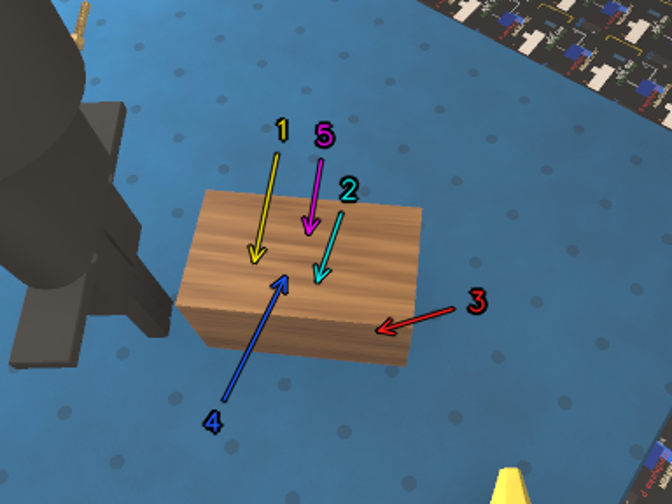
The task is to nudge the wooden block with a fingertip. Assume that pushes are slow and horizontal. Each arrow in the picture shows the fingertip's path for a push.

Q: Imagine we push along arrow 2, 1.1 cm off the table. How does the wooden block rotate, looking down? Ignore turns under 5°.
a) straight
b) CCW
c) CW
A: a

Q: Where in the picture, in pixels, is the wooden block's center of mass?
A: [309, 281]

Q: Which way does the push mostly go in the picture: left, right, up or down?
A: down
